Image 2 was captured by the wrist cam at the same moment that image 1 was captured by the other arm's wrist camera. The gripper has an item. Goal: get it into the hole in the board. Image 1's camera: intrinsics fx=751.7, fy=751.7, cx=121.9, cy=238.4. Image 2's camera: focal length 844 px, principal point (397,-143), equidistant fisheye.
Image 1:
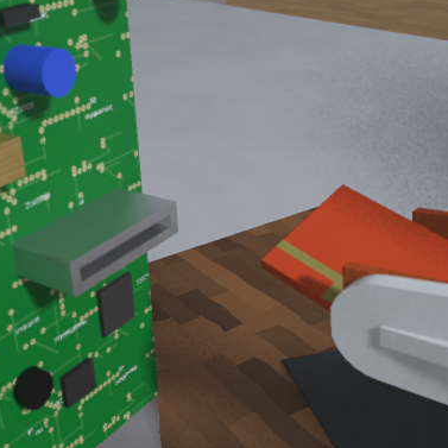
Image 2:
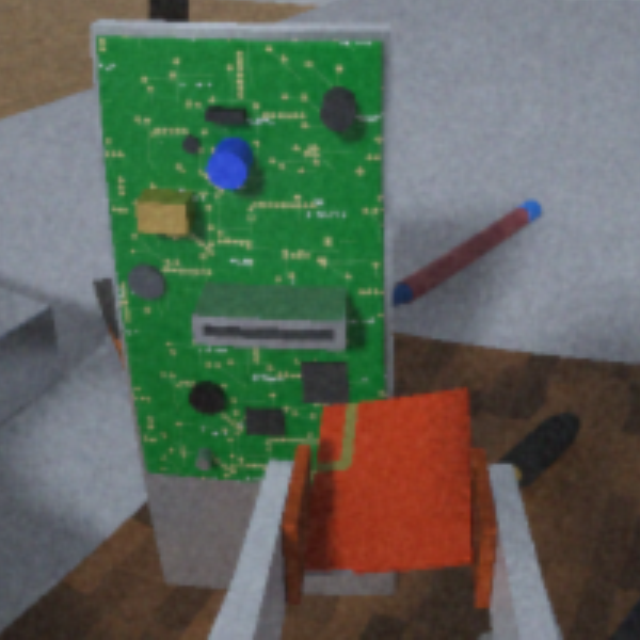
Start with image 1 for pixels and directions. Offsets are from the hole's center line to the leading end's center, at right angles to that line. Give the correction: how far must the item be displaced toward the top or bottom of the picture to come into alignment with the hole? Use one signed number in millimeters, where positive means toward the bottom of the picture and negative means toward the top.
+11.5 mm
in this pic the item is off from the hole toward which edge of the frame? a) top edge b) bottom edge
a
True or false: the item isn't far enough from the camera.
False
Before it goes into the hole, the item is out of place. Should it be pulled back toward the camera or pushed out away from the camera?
Pulled back
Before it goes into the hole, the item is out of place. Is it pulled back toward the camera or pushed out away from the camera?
Pushed out
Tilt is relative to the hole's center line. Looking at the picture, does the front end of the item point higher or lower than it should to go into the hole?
higher
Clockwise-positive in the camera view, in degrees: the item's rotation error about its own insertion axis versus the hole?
-16°
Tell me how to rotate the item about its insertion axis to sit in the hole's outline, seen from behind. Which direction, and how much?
Clockwise, 16 degrees
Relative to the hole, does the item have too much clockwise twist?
No.
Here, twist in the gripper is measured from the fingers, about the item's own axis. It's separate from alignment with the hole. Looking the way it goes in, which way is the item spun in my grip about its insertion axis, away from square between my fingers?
Counterclockwise
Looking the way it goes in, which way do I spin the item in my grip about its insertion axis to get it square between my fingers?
Clockwise
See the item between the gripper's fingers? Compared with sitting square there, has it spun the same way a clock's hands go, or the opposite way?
It has spun the opposite way to a clock's hands, by 17°.
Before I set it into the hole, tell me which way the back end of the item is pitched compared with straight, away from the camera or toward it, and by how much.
Away from the camera by 5°
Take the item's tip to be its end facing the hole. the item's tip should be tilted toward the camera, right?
no
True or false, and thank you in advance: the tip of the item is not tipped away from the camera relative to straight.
True
